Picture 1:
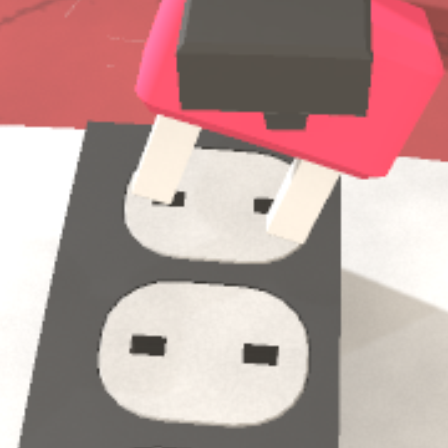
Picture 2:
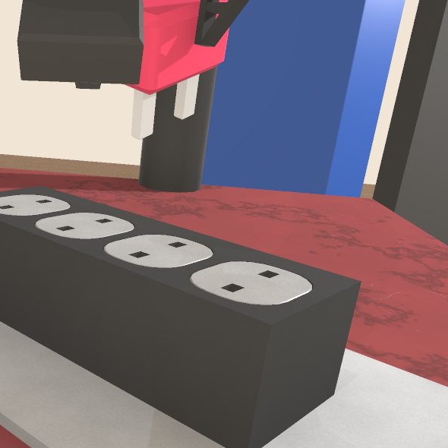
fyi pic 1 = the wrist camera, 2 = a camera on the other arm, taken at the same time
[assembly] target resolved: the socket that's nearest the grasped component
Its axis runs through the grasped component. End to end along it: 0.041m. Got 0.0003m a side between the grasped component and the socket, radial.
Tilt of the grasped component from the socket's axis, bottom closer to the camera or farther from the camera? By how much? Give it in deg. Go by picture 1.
12.0° closer
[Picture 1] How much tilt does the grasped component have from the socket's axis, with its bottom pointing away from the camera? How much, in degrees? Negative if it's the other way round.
-12.0
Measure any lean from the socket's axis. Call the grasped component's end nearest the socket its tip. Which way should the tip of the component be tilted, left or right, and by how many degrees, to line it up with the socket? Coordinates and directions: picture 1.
Right, 16.5 degrees
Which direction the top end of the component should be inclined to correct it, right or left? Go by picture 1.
It should be inclined to the left.
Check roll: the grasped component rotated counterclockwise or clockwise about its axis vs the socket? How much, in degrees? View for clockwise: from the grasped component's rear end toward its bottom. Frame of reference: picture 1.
0.1° counterclockwise
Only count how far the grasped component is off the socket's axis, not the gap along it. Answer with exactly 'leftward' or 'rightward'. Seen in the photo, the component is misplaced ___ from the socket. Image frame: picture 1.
rightward
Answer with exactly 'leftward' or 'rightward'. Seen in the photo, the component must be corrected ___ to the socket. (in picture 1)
leftward
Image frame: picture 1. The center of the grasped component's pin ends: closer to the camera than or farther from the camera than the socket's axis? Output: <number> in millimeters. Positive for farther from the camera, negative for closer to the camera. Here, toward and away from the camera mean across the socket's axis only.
-3.4
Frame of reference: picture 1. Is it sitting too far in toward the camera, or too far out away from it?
Too far in toward the camera
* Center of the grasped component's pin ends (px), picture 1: [218, 213]
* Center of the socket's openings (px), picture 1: [204, 349]
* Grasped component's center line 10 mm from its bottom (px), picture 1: [240, 164]
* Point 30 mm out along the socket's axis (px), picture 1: [209, 252]
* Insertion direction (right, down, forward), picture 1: [-0.09, 0.49, 0.87]
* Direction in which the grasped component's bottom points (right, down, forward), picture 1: [-0.37, 0.62, 0.70]
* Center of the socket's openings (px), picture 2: [158, 249]
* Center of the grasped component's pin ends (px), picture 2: [163, 125]
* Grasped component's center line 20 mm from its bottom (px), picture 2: [169, 68]
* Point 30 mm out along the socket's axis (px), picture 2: [168, 167]
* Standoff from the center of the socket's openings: 44.1 mm
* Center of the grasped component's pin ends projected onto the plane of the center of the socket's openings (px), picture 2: [149, 247]
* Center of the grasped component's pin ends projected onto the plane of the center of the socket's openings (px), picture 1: [208, 364]
